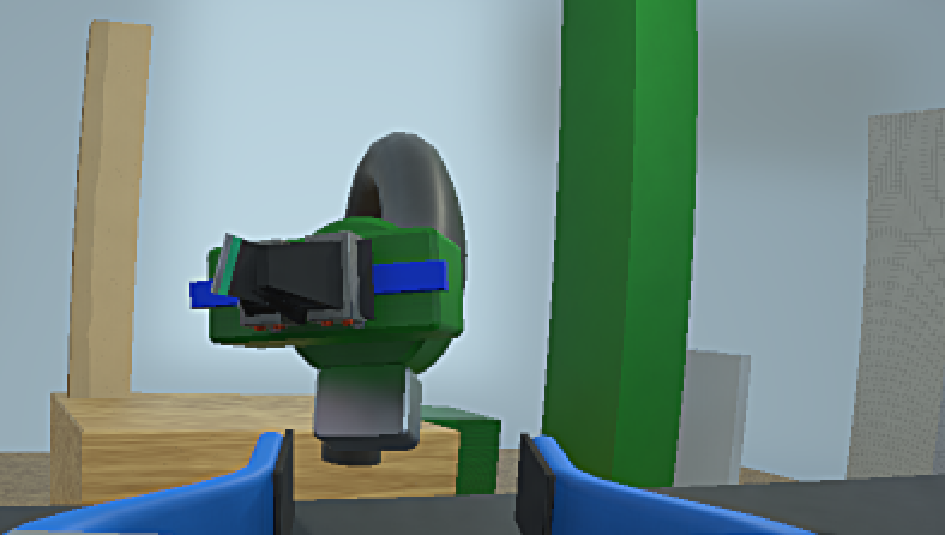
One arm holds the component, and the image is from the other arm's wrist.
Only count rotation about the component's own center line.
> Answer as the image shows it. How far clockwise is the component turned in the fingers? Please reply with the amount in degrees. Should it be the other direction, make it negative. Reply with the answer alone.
18

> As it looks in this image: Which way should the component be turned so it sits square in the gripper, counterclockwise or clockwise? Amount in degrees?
18° counterclockwise

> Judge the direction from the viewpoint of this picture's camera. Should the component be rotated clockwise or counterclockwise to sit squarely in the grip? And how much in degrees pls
18° counterclockwise

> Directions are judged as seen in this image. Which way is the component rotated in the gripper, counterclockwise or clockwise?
Clockwise
